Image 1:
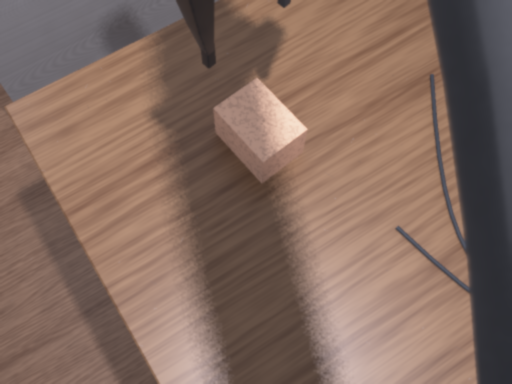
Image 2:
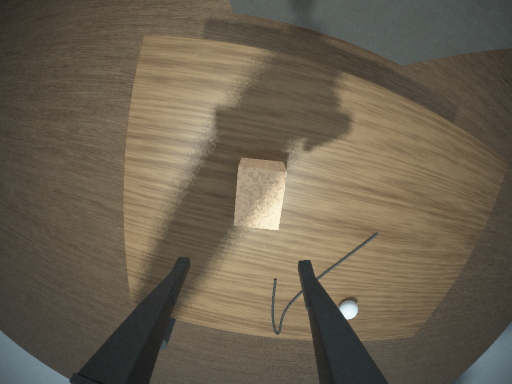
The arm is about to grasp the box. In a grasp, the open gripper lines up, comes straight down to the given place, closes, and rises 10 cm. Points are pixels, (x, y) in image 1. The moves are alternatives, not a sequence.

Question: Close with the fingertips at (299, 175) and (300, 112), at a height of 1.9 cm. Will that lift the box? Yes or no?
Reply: No

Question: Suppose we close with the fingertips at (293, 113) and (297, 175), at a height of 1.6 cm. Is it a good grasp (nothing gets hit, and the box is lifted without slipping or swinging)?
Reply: No.

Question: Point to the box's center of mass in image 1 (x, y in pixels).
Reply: (259, 130)

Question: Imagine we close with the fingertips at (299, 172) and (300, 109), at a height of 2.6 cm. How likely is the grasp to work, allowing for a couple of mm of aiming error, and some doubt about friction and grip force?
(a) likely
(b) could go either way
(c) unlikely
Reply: c

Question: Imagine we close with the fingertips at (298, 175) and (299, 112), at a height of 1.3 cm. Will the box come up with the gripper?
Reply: No.

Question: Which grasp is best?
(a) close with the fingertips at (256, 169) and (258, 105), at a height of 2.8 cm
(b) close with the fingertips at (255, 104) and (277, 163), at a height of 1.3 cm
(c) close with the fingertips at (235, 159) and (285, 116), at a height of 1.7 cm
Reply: (c)
